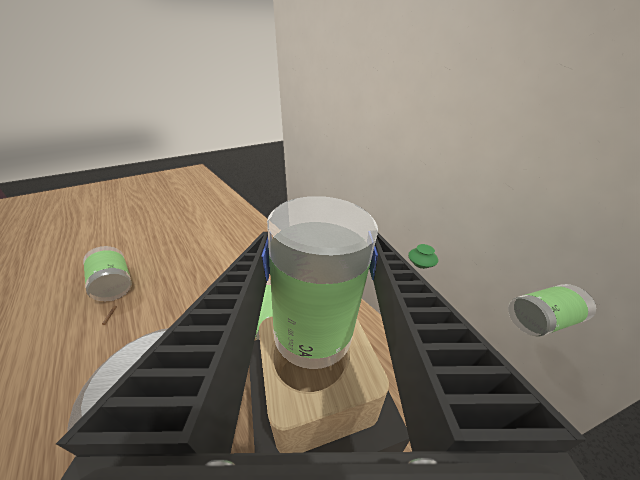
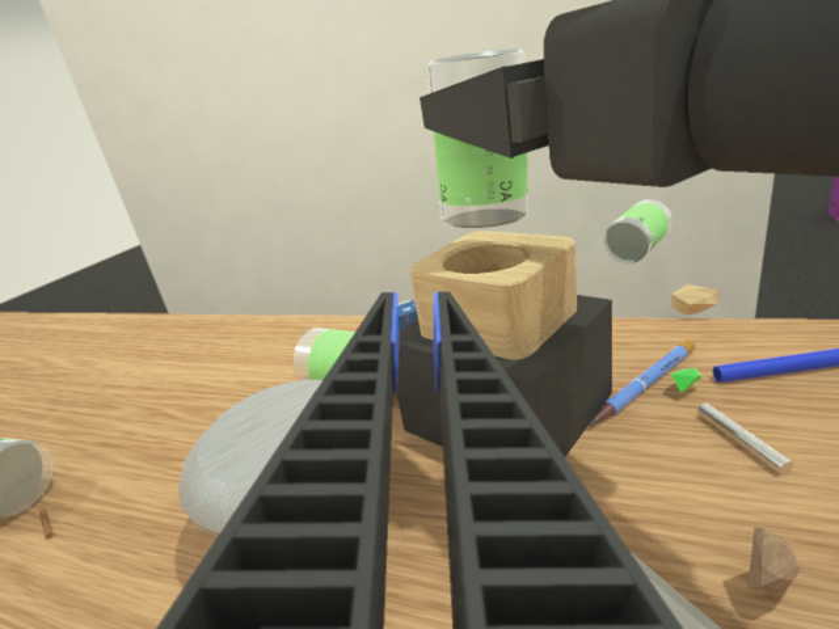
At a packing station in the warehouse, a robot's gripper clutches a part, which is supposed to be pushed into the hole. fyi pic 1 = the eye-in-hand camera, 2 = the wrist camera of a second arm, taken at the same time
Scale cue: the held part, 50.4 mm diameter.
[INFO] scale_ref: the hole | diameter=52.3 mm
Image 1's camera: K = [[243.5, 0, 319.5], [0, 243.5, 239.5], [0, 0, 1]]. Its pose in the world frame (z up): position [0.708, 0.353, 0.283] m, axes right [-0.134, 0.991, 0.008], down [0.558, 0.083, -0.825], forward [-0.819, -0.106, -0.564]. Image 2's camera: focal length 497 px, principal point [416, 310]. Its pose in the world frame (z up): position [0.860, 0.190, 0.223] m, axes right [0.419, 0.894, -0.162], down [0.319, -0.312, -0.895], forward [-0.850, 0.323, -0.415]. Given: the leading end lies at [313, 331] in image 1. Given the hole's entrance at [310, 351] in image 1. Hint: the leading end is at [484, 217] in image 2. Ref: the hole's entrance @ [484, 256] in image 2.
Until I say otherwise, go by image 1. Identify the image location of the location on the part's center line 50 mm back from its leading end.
[318, 275]
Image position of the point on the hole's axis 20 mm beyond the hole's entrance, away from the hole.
[309, 333]
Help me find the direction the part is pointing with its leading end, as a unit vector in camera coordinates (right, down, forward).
[-0.07, 0.82, 0.56]
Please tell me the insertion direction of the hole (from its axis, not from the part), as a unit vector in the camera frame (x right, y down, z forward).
[-0.01, 0.83, 0.56]
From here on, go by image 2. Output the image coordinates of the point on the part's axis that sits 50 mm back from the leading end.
[479, 127]
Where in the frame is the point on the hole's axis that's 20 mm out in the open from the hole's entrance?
[481, 224]
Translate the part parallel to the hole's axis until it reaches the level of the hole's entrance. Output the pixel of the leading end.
[488, 255]
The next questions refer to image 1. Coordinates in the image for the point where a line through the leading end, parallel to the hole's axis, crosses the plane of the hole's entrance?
[313, 352]
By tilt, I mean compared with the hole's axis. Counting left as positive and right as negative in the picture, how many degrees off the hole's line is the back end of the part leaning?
-3.6°
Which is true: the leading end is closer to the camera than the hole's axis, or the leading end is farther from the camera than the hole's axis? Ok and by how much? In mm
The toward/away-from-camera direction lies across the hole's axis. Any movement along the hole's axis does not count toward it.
Closer, 1.0 mm
